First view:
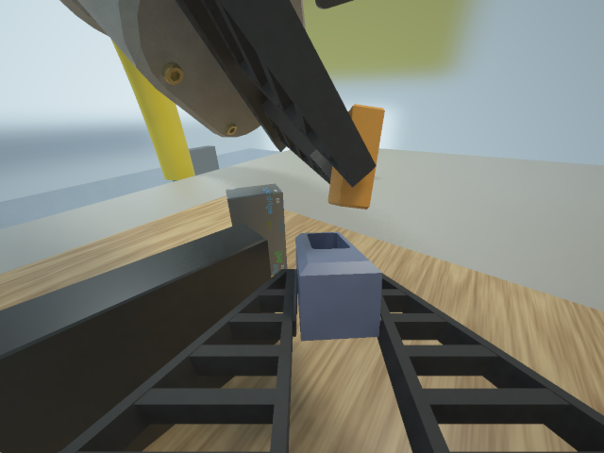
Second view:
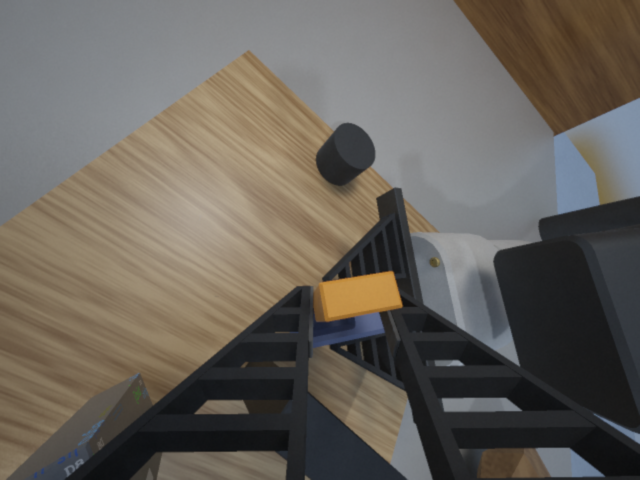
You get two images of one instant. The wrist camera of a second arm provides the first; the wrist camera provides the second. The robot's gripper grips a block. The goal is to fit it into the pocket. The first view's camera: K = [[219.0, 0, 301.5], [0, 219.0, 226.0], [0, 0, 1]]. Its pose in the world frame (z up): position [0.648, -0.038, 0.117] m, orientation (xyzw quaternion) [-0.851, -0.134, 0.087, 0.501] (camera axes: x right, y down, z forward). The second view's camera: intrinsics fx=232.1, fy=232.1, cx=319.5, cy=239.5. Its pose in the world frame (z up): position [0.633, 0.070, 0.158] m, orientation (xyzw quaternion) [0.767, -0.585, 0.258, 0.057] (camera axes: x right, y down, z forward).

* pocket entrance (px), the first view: [326, 239]
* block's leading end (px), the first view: [345, 206]
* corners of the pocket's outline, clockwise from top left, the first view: [306, 233], [336, 232], [351, 248], [312, 249]
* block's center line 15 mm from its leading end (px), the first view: [352, 157]
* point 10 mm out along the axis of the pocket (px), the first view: [326, 210]
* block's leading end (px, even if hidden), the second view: [340, 303]
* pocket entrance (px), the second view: [327, 317]
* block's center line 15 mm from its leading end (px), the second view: [350, 299]
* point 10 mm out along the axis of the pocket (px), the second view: [332, 321]
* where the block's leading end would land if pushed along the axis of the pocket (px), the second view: [333, 301]
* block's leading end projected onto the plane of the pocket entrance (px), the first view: [345, 241]

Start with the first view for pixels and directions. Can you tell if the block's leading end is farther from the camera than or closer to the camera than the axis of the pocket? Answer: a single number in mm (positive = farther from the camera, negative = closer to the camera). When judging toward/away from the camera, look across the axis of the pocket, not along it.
-2.2

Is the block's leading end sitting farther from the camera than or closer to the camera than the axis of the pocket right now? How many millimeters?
2.2 mm closer

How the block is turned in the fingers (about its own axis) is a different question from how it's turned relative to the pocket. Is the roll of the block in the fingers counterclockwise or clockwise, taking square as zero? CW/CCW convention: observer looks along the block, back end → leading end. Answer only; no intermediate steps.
counterclockwise

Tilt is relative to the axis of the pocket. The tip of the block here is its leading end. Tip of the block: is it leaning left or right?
Left.

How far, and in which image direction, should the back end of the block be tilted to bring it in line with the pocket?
7° to the left

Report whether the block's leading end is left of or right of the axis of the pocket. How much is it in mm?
6.2 mm right

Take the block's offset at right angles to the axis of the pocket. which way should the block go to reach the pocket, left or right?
left

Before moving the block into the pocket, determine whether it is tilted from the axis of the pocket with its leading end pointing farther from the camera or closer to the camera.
closer

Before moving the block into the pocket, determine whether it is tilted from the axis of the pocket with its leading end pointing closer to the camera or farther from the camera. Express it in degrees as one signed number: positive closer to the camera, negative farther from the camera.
4

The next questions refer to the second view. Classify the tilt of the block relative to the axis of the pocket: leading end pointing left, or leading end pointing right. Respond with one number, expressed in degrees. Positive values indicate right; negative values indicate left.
4

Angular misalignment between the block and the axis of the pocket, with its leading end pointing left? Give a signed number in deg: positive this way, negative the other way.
-4
